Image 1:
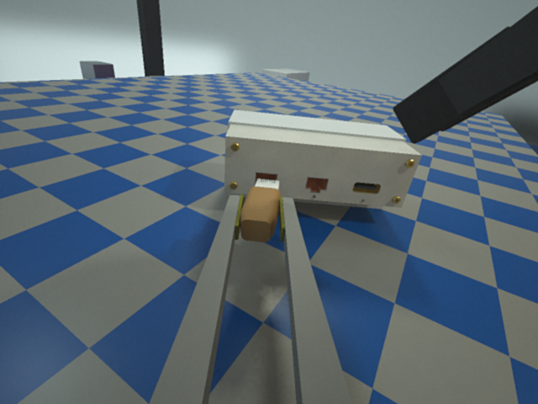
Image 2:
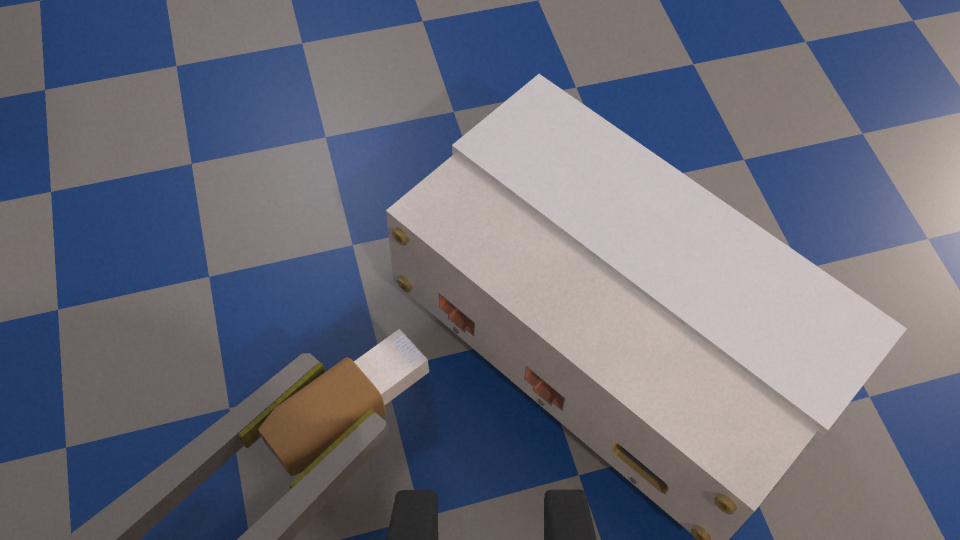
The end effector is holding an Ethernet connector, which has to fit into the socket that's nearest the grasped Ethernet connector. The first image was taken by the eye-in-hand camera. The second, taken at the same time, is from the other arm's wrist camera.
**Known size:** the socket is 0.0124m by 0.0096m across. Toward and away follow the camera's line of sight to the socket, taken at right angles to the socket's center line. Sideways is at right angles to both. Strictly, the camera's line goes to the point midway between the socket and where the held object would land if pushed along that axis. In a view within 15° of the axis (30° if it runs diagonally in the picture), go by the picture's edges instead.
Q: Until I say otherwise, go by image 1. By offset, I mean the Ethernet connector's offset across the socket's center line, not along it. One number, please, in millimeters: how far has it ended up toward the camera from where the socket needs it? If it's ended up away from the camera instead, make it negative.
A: +4.0 mm
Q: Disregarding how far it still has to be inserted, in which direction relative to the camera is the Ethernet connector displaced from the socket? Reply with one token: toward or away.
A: toward
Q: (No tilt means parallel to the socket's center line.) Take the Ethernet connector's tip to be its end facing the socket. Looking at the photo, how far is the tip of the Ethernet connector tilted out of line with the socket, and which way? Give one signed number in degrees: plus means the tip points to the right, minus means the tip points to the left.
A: 7°
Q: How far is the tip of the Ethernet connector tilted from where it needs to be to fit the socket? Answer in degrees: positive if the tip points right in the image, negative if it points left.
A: +7°
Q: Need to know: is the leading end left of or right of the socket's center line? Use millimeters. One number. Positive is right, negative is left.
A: 1.2
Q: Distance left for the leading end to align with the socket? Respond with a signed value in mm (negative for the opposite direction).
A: 1.2
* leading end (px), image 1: x=268, y=185
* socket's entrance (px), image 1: x=266, y=179
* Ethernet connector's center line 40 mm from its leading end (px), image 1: x=256, y=227
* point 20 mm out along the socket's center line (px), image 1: x=266, y=195
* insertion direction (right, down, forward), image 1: [0.00, -0.49, 0.87]
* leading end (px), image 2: x=414, y=349
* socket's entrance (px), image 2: x=456, y=314
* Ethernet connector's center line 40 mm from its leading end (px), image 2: x=283, y=446
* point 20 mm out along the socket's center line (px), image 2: x=402, y=364
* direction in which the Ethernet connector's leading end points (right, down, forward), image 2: [0.76, -0.55, 0.34]
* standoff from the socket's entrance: 16.2 mm
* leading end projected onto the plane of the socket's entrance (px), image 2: x=459, y=309
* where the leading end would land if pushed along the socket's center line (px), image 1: x=268, y=172
